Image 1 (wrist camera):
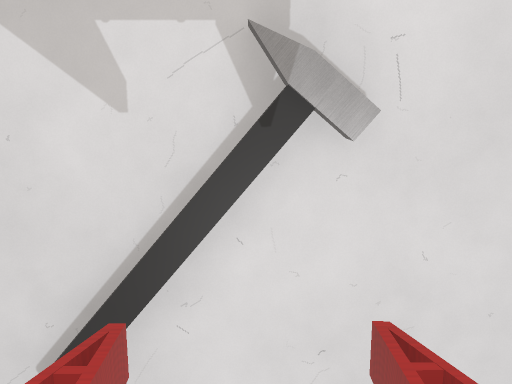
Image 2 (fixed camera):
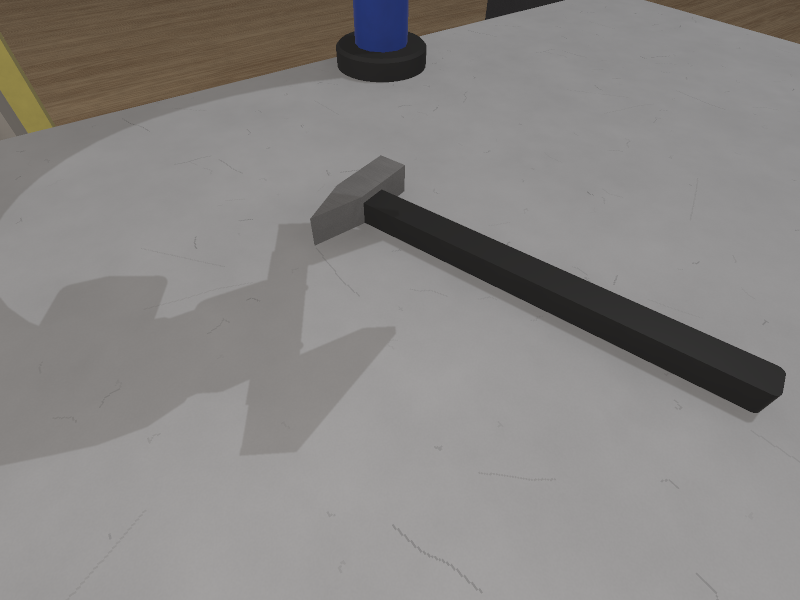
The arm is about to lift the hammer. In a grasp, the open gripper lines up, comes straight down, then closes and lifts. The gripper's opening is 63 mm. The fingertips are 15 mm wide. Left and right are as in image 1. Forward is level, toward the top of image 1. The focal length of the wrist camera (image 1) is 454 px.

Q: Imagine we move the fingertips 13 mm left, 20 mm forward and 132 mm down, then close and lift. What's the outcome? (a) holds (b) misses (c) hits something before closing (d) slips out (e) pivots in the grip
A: a

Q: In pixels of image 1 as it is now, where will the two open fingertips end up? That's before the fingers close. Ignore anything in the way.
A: (166, 184) and (283, 183)

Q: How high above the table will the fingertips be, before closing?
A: 9 mm
